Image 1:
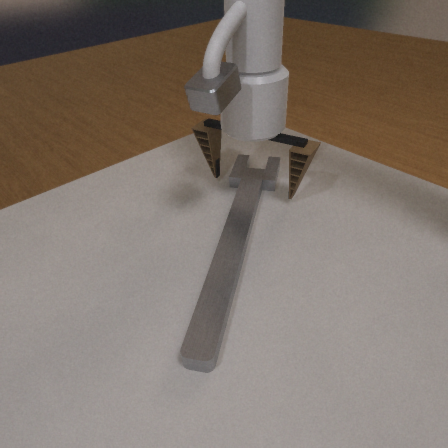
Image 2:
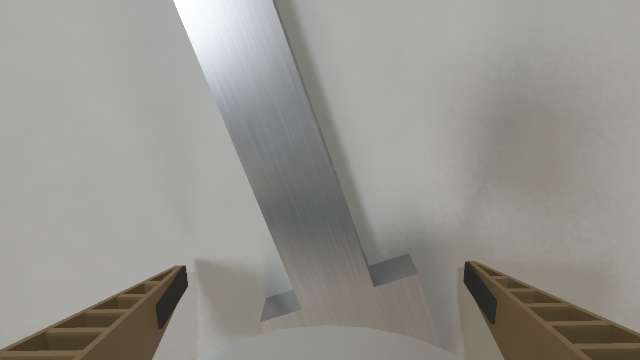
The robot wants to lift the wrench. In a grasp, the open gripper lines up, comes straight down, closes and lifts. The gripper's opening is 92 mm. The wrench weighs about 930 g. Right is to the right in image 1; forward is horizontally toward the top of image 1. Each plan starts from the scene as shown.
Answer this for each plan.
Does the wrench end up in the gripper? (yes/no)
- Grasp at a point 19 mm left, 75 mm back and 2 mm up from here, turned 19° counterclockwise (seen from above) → yes
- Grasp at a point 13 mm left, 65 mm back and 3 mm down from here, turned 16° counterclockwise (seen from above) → yes
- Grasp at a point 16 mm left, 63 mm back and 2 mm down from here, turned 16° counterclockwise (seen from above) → yes
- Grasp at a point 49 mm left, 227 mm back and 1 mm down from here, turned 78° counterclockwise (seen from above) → no
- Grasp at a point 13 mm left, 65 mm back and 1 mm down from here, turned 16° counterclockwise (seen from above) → yes
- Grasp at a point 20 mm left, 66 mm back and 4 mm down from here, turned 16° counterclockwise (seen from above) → yes
